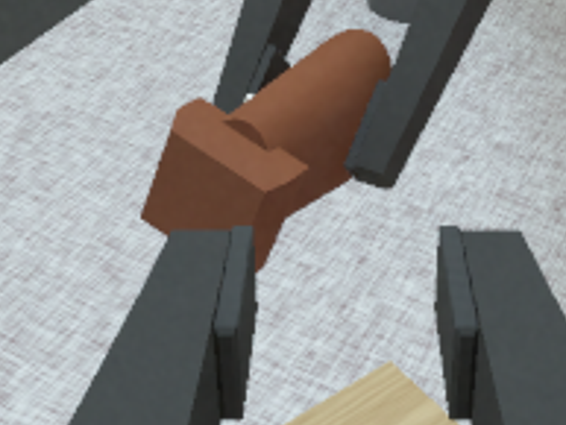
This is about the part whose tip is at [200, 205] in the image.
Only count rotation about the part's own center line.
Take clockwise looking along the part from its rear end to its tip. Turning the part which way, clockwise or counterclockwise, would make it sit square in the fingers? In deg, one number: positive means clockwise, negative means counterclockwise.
15

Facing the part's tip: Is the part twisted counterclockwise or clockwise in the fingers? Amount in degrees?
15° clockwise

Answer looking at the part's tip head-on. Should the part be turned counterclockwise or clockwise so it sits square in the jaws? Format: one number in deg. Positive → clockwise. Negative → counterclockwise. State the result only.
-15
